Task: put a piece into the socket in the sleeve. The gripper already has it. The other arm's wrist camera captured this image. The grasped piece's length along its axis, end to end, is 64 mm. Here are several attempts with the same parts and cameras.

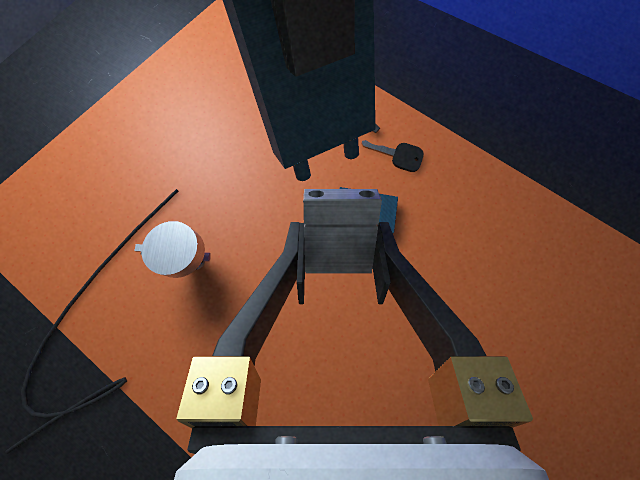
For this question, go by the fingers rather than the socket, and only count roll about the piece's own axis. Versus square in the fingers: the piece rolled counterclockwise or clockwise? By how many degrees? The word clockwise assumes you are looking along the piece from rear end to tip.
0.0°
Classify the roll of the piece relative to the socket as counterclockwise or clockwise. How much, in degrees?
24.5° counterclockwise
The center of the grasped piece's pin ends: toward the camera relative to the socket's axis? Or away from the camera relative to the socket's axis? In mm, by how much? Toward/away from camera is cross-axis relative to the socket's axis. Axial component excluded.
2.4 mm toward
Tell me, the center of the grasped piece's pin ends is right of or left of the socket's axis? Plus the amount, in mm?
5.6 mm left
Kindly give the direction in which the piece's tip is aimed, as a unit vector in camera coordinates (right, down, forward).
[0.17, 0.62, 0.76]

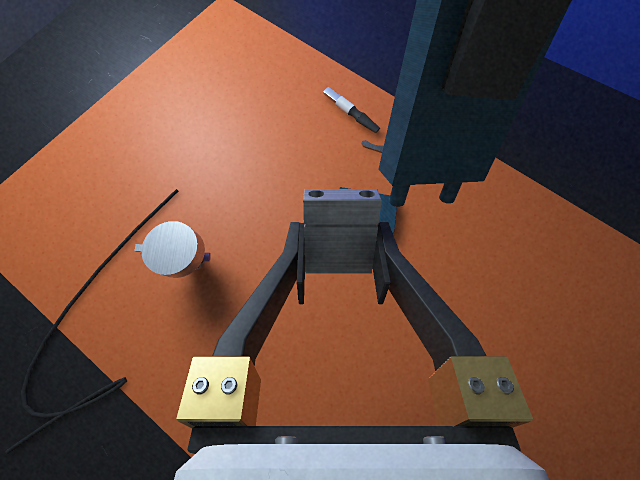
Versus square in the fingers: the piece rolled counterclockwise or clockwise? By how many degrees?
13.3° counterclockwise
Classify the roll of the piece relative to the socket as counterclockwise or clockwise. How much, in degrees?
13.3° counterclockwise
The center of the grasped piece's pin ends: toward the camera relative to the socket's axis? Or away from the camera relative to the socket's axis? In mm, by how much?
5.1 mm toward
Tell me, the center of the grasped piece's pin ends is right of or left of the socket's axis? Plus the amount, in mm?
30.2 mm right
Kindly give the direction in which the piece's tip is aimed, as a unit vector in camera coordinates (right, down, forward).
[-0.08, 0.78, 0.63]

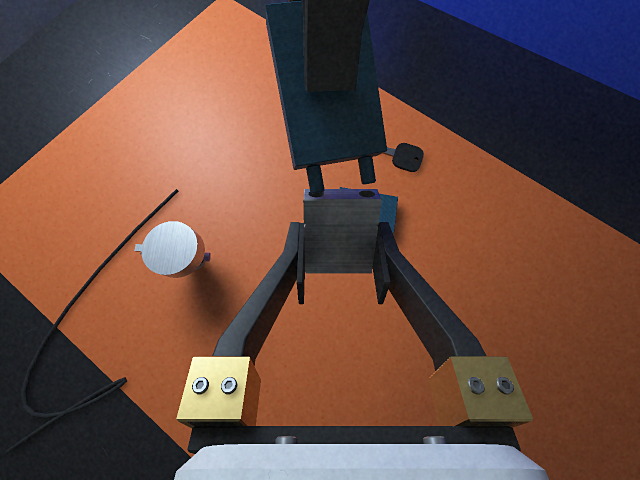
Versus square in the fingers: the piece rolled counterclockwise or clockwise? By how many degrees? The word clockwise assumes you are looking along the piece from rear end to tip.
1.9° counterclockwise
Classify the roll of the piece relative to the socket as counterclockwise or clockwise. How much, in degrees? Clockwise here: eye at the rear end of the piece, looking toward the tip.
10.8° counterclockwise
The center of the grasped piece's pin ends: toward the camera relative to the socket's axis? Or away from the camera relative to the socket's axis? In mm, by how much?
3.8 mm toward
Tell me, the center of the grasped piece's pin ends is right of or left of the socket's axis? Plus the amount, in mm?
0.7 mm right
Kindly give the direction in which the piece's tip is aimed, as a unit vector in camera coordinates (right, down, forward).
[0.18, 0.98, 0.13]

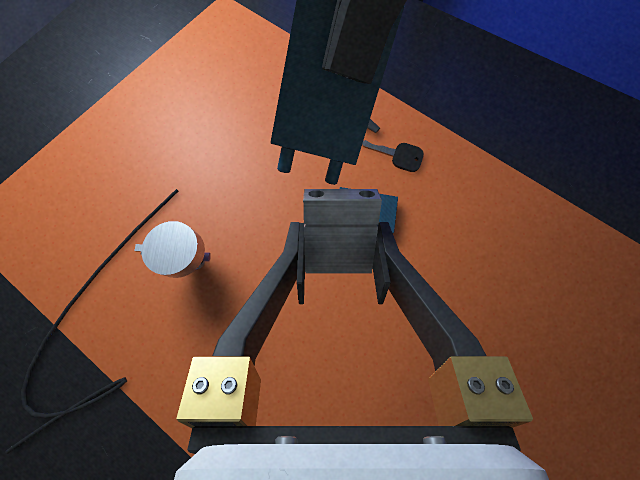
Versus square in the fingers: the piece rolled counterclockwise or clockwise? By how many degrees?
23.2° clockwise
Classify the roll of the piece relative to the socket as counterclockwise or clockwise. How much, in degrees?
1.3° counterclockwise
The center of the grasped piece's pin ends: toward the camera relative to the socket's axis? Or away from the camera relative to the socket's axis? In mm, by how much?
8.3 mm away
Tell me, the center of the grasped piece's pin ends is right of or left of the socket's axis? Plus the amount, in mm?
14.2 mm left
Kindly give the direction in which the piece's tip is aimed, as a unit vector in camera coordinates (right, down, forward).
[-0.25, 0.89, 0.39]

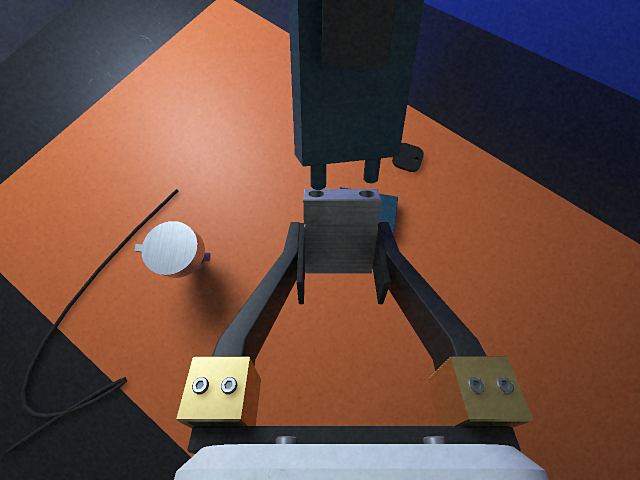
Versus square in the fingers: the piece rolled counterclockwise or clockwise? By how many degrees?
16.3° counterclockwise
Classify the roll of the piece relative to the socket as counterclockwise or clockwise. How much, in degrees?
16.3° counterclockwise
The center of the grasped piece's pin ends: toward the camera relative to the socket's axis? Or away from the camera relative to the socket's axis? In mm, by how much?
7.4 mm toward
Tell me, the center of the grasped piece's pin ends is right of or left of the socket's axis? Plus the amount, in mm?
1.1 mm right
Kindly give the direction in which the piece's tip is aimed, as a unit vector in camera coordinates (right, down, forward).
[0.00, 0.83, 0.56]

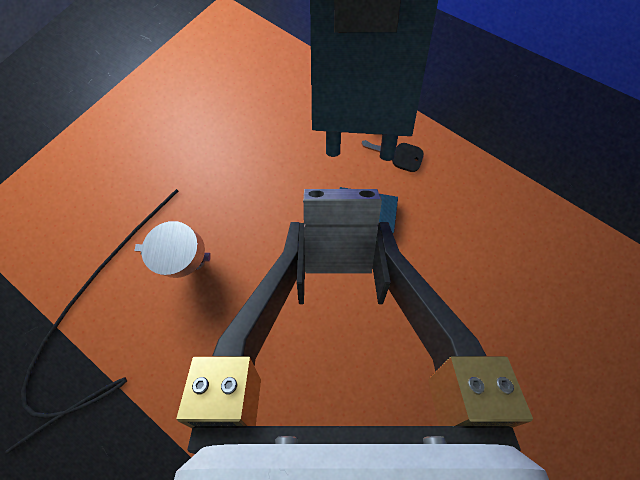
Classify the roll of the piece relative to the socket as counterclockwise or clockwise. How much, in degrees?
11.6° clockwise
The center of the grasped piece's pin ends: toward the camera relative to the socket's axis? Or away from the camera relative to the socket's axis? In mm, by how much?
2.8 mm away
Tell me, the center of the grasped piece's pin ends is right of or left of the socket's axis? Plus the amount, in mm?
6.0 mm right
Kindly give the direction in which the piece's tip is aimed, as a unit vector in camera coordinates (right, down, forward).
[0.00, 0.80, 0.60]

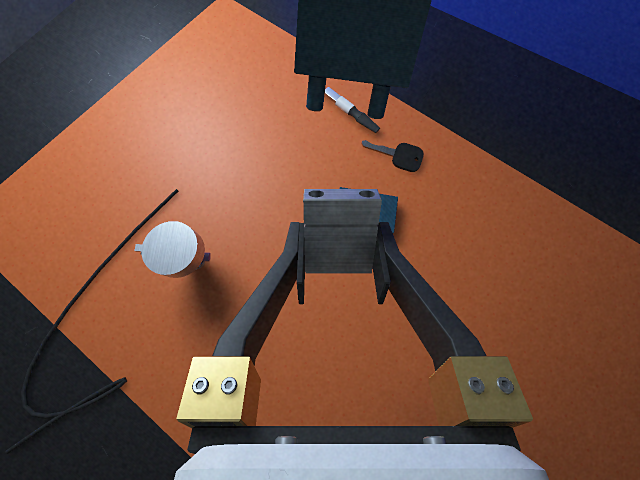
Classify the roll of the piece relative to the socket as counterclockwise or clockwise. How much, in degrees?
1.5° clockwise
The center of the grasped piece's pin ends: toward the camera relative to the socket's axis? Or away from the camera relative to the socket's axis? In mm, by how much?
3.7 mm toward
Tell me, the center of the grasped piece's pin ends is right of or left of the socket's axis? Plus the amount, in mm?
0.4 mm left
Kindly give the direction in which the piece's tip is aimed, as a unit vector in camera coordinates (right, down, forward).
[-0.11, 0.81, 0.57]

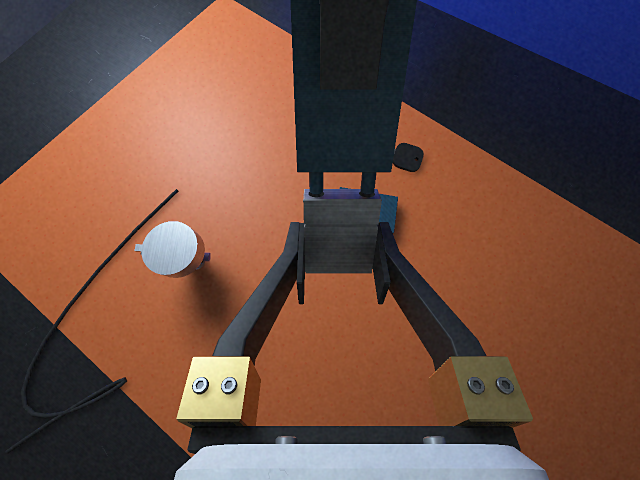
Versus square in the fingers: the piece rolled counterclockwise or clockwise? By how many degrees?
0.0°
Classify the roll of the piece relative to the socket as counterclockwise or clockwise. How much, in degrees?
0.0°
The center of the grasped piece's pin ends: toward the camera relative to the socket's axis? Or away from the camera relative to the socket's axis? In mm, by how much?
0.0 mm
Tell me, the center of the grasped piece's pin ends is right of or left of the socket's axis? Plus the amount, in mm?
0.0 mm
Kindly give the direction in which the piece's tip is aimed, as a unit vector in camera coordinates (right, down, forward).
[0.00, 0.83, 0.56]
